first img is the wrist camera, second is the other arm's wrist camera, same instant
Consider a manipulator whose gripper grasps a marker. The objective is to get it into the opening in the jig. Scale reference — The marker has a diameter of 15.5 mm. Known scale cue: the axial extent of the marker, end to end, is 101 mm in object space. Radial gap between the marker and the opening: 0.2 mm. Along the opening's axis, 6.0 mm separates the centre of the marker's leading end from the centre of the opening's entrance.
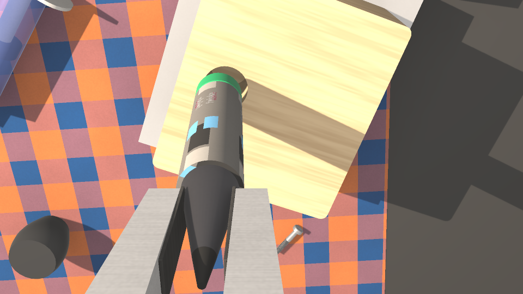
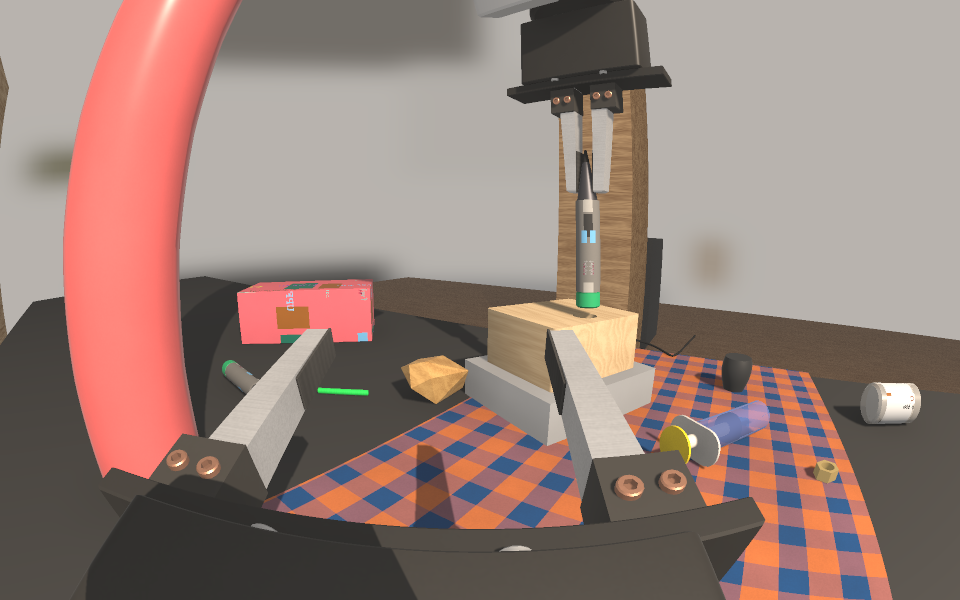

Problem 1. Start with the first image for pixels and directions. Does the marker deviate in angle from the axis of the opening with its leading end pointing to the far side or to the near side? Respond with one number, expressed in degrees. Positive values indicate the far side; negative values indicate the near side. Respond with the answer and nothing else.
-0.2

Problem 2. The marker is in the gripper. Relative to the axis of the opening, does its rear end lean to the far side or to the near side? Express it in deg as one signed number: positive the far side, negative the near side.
0.2

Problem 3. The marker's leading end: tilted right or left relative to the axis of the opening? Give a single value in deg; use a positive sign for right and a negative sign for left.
-3.1

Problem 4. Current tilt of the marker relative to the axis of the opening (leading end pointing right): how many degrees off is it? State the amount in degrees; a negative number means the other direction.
-3.1

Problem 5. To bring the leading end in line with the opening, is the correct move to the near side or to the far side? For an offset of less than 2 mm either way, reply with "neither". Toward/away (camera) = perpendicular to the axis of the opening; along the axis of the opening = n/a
neither

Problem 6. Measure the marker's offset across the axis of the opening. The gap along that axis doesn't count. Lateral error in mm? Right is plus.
-1.6 mm

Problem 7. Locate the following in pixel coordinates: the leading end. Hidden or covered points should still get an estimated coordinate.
[218, 93]

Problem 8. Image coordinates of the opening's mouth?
[225, 88]

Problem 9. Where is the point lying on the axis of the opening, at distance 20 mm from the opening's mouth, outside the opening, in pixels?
[220, 107]

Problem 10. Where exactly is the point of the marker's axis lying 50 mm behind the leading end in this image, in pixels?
[213, 157]

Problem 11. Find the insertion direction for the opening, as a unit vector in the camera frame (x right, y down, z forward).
[0.00, -0.40, 0.92]

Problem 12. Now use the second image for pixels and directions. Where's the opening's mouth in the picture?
[584, 315]

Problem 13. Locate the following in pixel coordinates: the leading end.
[587, 306]

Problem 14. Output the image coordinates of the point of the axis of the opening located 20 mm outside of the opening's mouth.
[586, 284]

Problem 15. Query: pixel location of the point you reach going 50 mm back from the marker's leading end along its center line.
[587, 228]

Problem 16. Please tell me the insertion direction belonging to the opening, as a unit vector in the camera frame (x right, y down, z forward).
[-0.01, 0.98, 0.17]

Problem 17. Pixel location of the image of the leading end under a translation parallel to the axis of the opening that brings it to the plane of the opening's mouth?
[587, 315]

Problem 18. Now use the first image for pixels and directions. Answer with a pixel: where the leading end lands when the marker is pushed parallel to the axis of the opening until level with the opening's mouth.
[220, 88]

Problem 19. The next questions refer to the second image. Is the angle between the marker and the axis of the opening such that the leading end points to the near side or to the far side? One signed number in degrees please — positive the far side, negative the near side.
-2.1

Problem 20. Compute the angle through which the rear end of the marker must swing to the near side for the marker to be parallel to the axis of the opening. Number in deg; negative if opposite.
2.1
